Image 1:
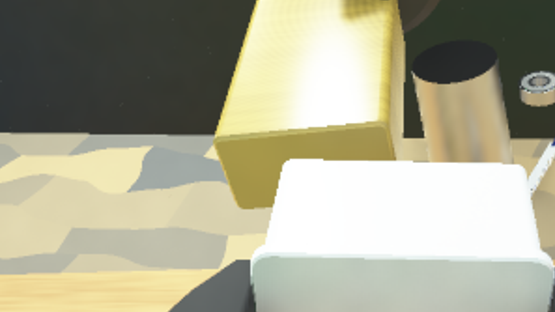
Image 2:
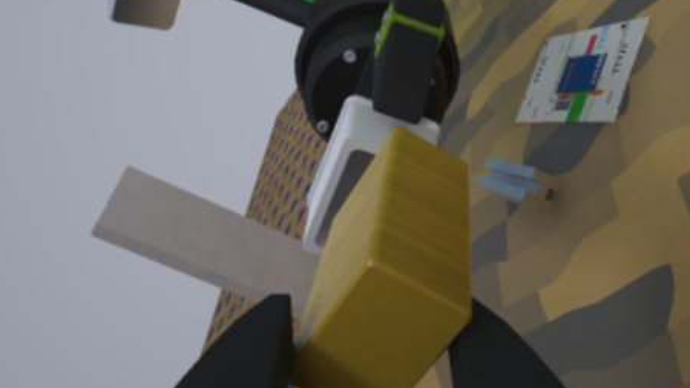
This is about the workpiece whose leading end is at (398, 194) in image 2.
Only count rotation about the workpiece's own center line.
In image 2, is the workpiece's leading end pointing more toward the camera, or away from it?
Away

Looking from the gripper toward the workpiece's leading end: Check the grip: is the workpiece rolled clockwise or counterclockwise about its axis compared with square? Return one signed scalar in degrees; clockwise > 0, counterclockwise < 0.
+28.8

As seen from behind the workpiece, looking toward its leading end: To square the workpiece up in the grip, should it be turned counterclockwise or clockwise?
Counterclockwise

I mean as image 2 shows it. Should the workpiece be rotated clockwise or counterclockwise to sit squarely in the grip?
Counterclockwise

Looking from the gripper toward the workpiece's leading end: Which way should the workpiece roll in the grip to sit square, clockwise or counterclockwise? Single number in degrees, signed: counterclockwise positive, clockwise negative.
+28.8
